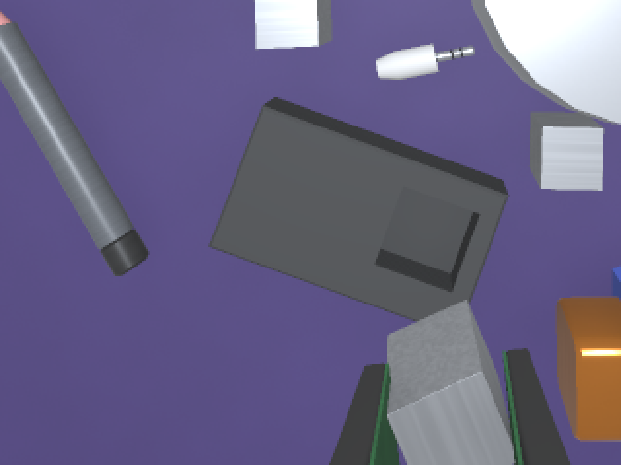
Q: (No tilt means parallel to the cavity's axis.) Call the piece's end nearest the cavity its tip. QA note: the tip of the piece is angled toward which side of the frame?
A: Left
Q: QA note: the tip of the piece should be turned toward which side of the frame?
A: Right
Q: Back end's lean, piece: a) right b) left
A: a
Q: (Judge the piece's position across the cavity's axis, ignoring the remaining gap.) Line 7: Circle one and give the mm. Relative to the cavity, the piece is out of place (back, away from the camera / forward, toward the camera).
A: Back, away from the camera, 4 mm
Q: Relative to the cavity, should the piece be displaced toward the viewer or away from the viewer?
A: Toward the viewer
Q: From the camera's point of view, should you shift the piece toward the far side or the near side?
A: The near side
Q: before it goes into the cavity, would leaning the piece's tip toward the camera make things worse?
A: yes
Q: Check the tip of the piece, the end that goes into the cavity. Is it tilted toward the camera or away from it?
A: Toward the camera
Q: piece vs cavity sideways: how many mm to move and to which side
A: 5 mm, left
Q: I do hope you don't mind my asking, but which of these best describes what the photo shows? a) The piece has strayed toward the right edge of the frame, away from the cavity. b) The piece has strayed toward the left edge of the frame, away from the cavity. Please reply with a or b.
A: a
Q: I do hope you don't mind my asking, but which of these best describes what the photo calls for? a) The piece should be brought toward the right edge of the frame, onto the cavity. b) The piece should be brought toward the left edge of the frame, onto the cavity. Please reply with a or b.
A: b
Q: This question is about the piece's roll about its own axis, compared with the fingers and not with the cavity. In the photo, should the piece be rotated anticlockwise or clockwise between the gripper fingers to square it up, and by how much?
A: It should be rotated 16° clockwise between the fingers.
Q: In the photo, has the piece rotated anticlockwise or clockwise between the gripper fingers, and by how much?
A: It has rotated 16° anticlockwise between the fingers.
